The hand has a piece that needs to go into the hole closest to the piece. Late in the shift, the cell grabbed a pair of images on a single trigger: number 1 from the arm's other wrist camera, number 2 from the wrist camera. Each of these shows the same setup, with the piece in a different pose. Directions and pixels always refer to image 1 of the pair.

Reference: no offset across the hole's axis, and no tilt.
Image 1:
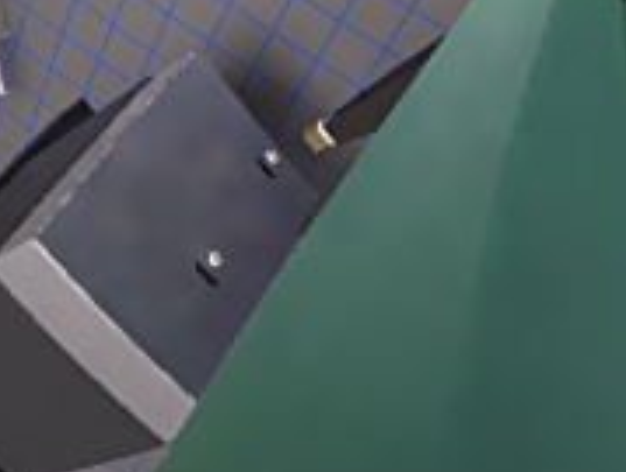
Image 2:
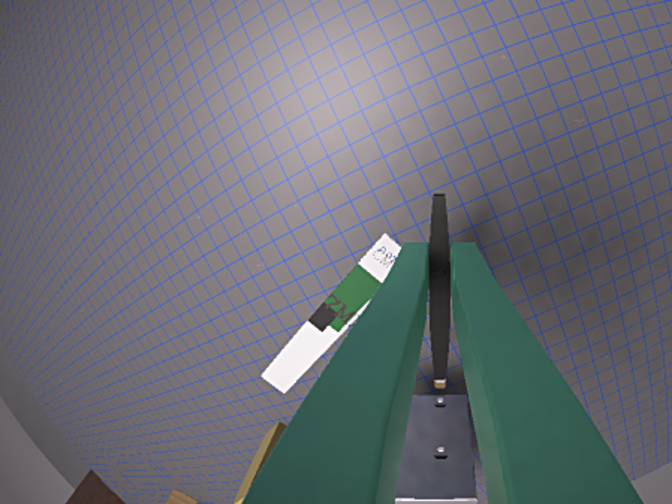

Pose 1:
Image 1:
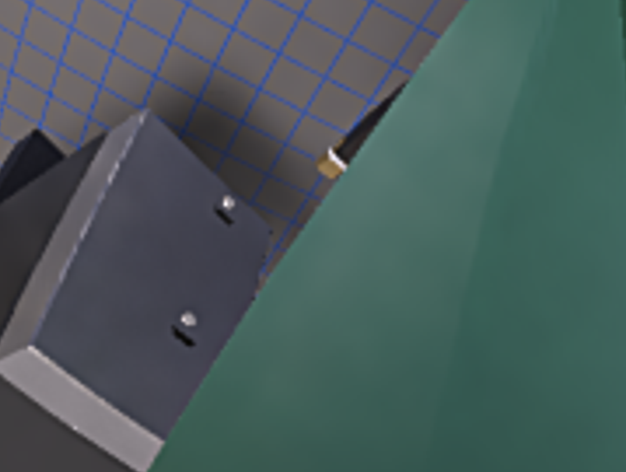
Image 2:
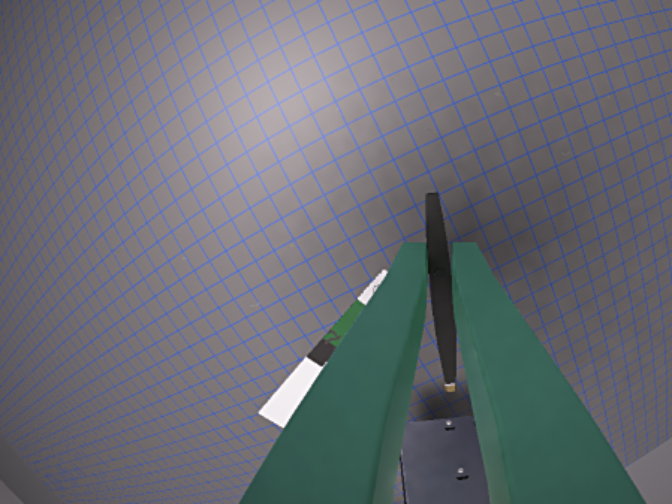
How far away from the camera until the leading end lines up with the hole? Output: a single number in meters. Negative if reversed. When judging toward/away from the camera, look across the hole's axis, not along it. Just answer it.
0.0032

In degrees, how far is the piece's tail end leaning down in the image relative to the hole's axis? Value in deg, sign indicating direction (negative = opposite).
-5

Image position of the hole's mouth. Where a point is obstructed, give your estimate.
(223, 216)

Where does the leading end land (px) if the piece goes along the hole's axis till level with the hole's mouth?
(216, 228)

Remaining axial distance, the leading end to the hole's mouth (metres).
0.0251 m

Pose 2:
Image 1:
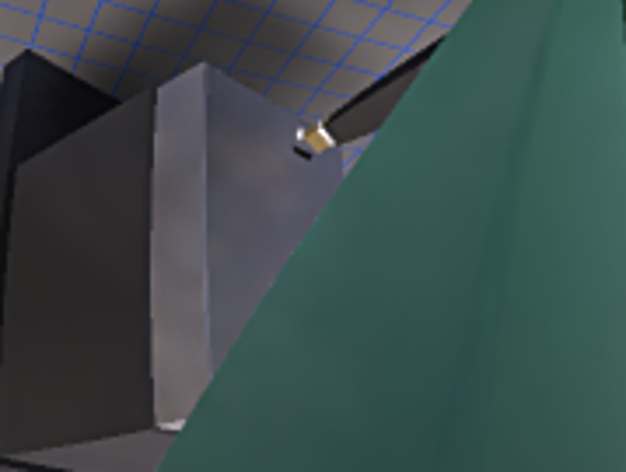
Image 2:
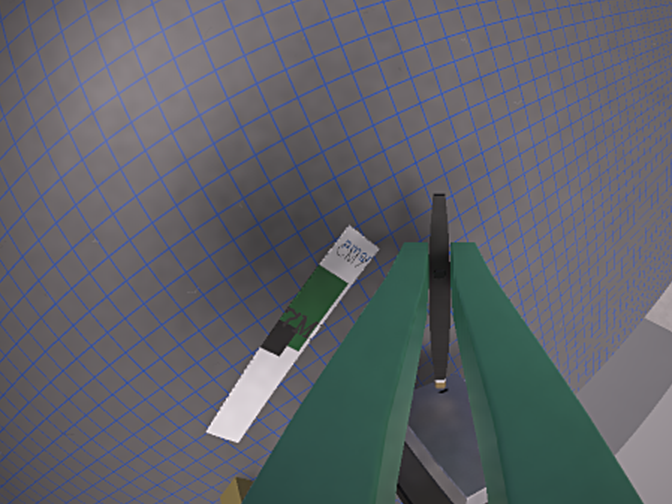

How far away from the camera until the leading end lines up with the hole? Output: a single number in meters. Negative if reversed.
0.0025

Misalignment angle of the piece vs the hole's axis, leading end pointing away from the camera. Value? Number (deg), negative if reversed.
-1

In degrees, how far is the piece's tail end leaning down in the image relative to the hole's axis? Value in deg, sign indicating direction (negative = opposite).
-3

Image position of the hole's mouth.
(302, 153)

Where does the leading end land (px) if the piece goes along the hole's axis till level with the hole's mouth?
(292, 152)

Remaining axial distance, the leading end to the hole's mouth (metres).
0.0041 m

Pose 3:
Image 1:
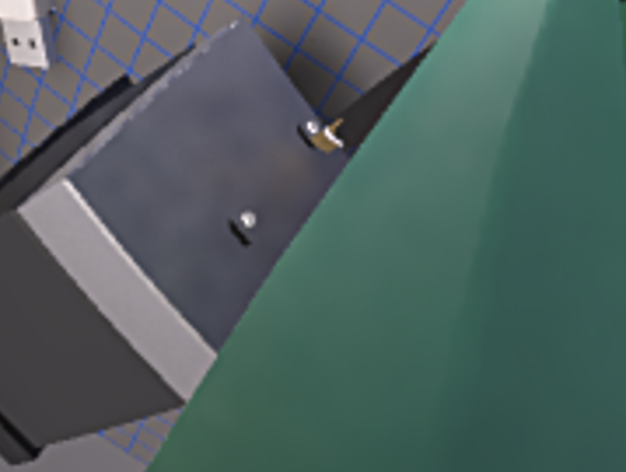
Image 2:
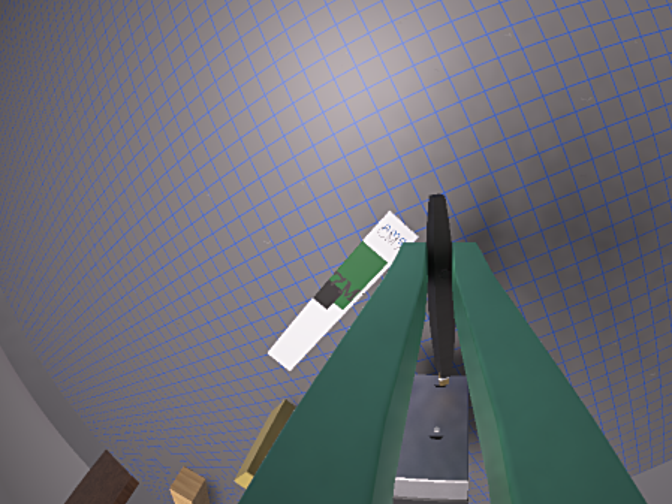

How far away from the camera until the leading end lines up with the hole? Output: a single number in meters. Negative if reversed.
0.0011

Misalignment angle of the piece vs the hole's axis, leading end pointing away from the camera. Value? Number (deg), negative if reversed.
0

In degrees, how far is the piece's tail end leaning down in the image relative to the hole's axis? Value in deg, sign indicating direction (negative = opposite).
-2

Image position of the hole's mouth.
(305, 138)

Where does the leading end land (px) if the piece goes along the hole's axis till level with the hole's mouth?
(308, 152)

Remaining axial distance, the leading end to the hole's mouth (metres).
0.0027 m

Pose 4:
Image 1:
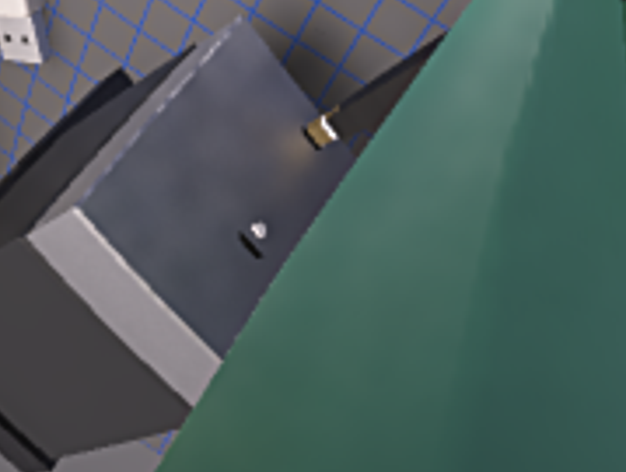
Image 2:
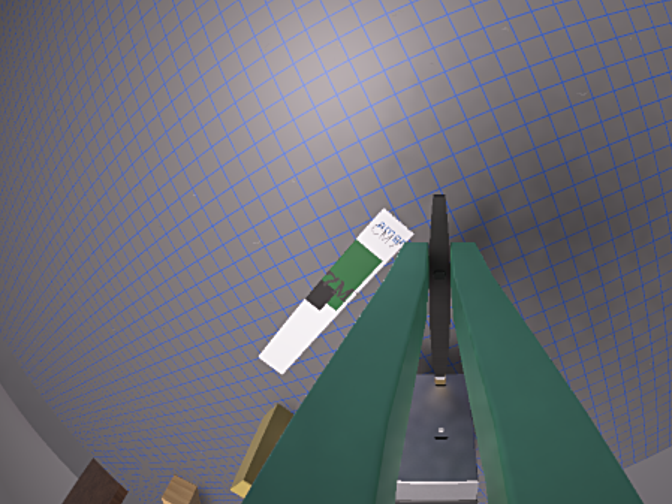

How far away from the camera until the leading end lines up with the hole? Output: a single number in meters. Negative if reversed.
0.0000

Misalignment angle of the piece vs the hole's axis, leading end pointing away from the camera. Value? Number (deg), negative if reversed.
0

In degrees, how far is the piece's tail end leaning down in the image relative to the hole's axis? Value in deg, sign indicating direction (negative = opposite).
0

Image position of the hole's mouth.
(310, 139)

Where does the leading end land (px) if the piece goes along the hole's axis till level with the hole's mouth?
(310, 138)

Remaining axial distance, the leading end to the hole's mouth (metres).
0.0009 m

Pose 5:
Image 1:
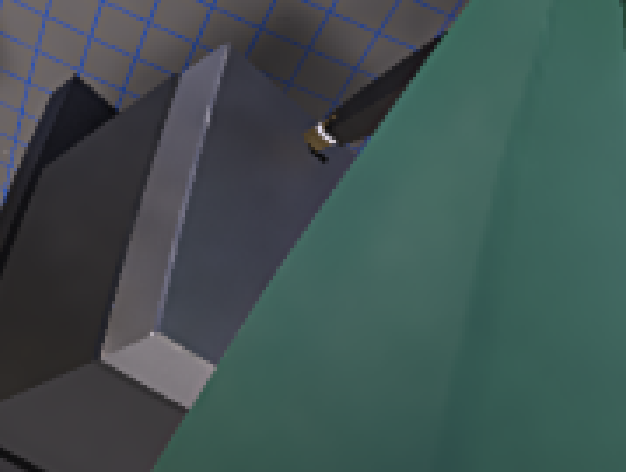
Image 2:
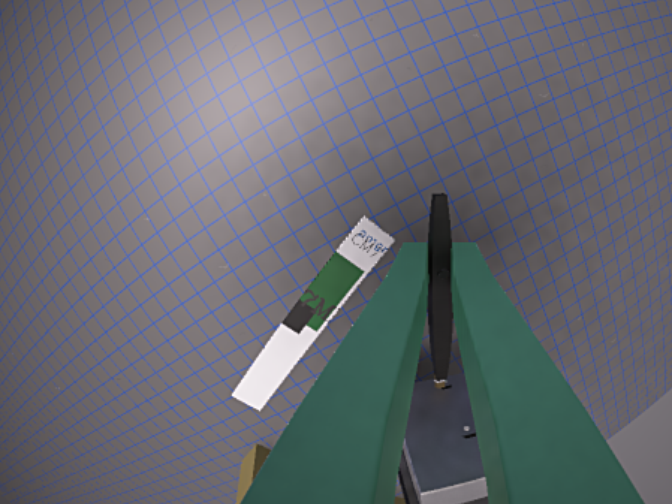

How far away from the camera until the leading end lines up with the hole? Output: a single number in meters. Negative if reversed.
0.0012

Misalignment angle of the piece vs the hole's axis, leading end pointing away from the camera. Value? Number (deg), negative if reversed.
0

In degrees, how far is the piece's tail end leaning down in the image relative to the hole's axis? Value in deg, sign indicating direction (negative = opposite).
1

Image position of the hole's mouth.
(318, 154)

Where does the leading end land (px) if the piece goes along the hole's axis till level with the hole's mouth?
(308, 146)

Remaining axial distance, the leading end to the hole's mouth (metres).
0.0008 m
